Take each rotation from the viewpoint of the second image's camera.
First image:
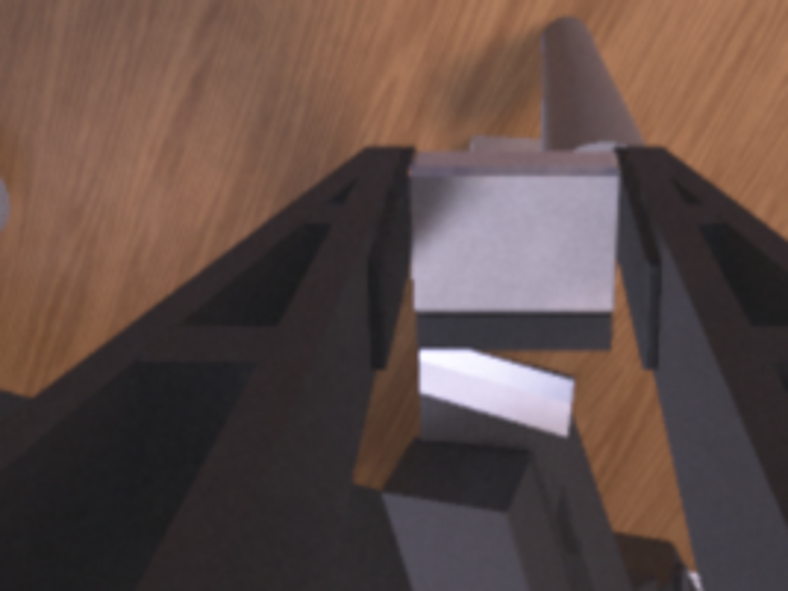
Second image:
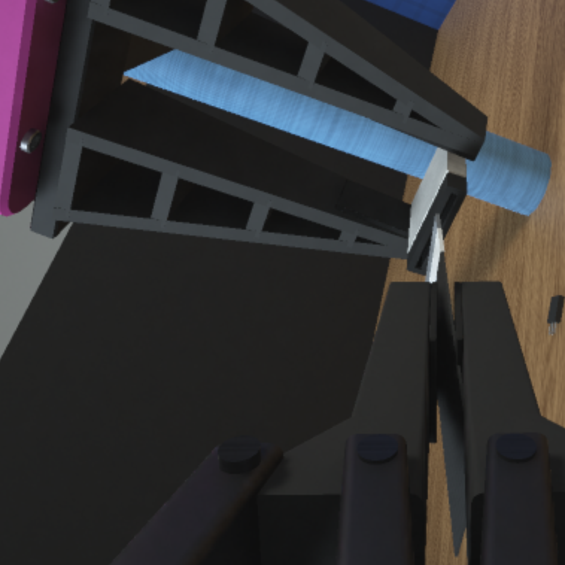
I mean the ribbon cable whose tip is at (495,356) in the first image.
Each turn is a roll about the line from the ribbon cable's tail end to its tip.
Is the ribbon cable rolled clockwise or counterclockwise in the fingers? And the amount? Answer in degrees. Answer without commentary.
clockwise, 7 degrees

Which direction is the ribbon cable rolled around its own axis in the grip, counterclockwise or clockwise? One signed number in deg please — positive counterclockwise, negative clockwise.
-7
